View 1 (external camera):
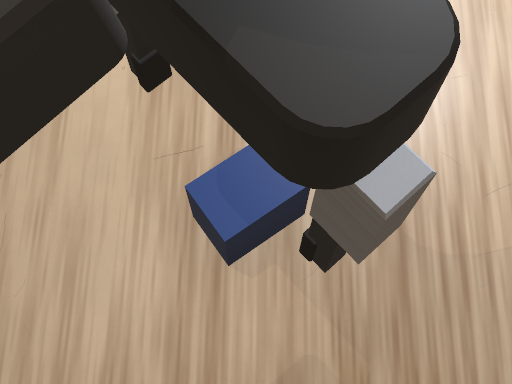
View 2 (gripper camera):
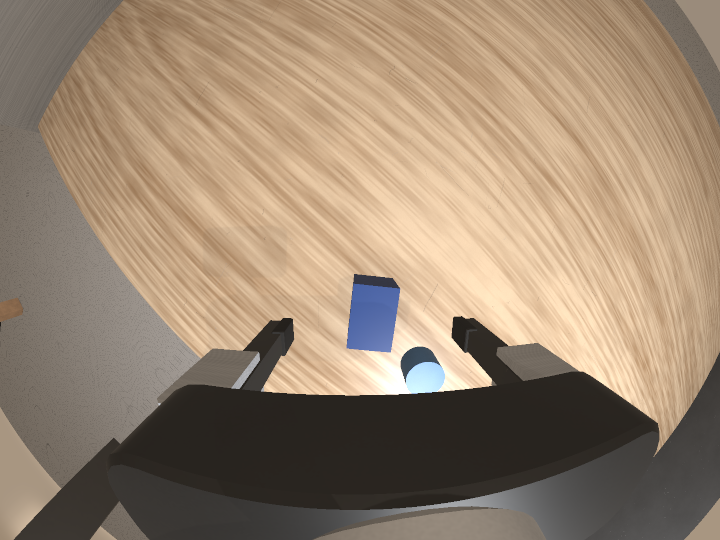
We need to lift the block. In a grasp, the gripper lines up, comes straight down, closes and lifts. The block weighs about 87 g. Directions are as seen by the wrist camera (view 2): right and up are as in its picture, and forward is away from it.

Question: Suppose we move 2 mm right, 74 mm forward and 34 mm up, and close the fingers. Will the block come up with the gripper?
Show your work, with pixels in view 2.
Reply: Open fingertips: [314, 272] and [428, 272]
Their height above the table: 24 mm
Way in: clear.
The fingers overlap it by 25 mm from their tips.
They only catch its edge, so the first finger pushes it aside.
Answer: No

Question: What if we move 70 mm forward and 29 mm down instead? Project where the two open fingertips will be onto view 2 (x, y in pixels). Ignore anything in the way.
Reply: [312, 345] and [426, 344]

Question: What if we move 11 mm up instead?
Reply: [293, 312] and [452, 310]

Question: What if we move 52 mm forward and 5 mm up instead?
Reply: [308, 310] and [432, 309]

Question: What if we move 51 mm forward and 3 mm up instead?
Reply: [308, 312] and [432, 311]

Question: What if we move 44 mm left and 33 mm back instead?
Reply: [203, 336] and [386, 342]

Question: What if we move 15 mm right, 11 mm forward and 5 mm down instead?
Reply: [320, 333] and [467, 330]

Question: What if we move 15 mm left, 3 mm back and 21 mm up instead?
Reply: [267, 294] and [430, 294]

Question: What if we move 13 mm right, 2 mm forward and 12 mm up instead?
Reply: [314, 309] and [470, 307]
